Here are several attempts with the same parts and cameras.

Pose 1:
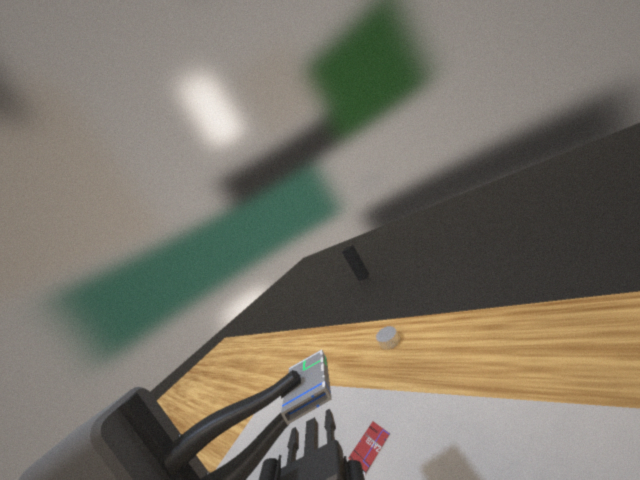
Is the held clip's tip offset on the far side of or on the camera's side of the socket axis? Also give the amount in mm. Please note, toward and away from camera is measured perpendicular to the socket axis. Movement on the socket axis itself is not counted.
Far side, 1 mm
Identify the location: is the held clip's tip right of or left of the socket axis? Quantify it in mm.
Right, 4 mm

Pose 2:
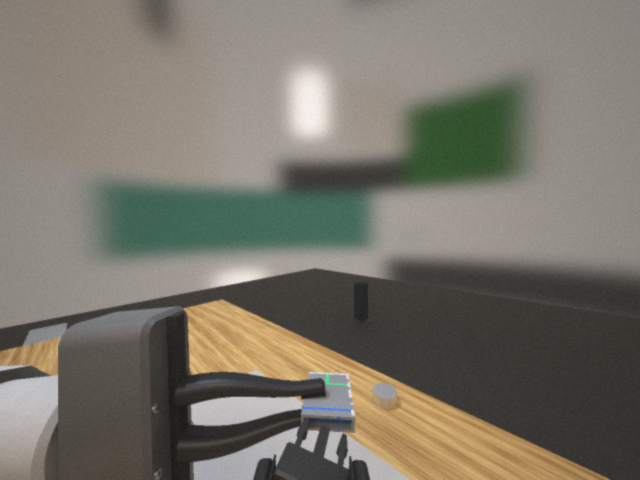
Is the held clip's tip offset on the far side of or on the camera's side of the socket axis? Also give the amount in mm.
Far side, 1 mm
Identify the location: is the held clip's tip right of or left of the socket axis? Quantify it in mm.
Left, 2 mm

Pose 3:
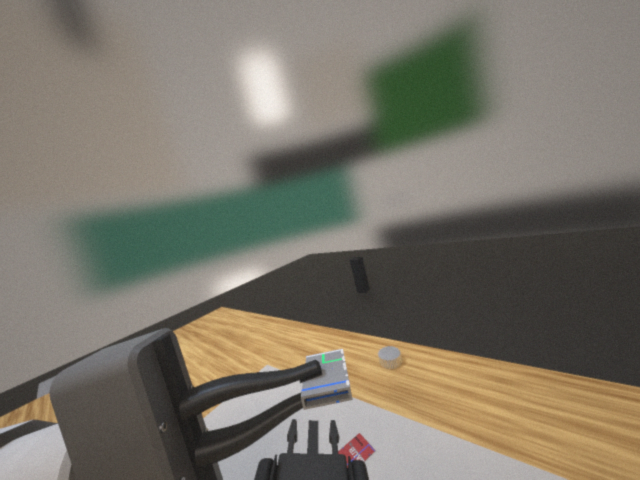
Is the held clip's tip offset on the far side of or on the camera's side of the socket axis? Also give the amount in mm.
Far side, 6 mm
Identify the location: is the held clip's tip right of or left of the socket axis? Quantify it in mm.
Left, 8 mm

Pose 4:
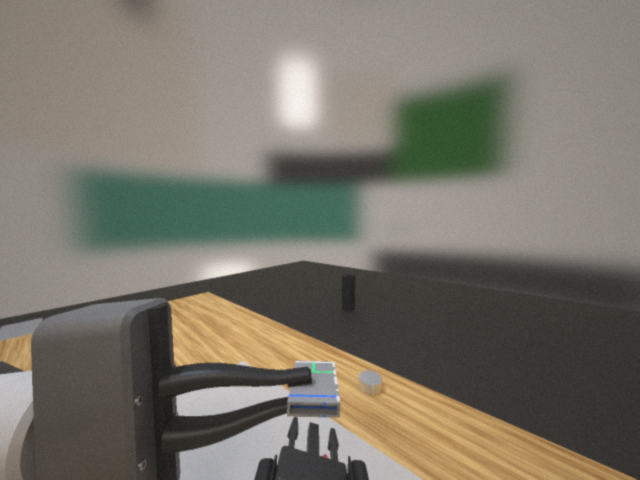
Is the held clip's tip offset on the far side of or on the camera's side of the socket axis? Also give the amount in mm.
Far side, 6 mm

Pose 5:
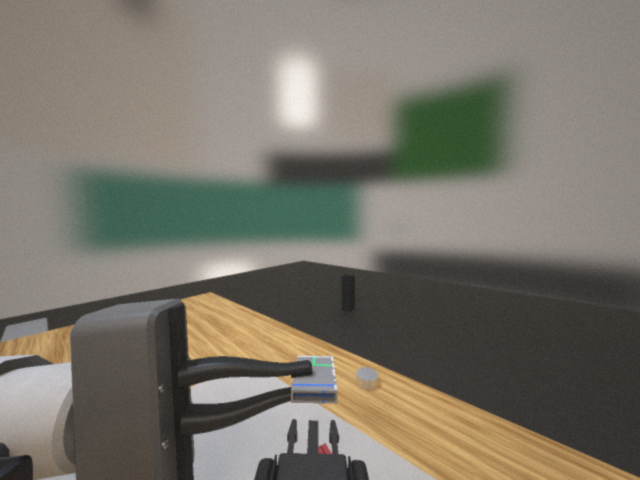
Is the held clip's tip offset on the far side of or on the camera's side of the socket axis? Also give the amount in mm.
0 mm
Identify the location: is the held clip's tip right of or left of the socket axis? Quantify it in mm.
0 mm

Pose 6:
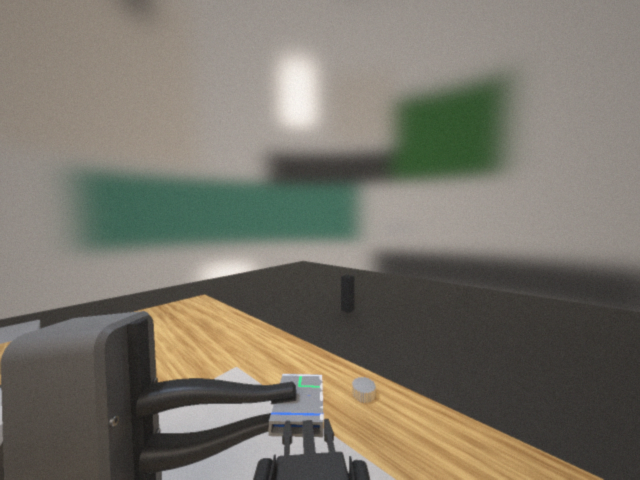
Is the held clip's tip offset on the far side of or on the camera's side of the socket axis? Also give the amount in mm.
Camera's side, 5 mm
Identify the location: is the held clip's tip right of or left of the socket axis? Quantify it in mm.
Right, 6 mm

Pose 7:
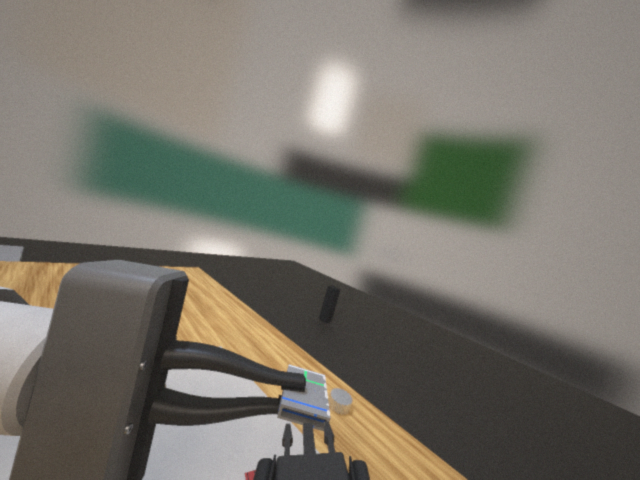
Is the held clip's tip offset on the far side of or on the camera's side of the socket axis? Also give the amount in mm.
Camera's side, 2 mm
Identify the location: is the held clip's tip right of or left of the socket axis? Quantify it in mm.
Right, 2 mm

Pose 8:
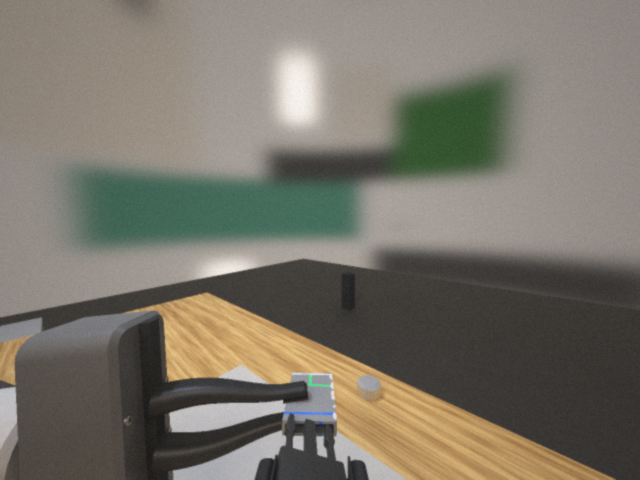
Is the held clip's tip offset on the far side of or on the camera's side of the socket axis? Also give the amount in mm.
Camera's side, 4 mm
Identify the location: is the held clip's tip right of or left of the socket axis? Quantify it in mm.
0 mm
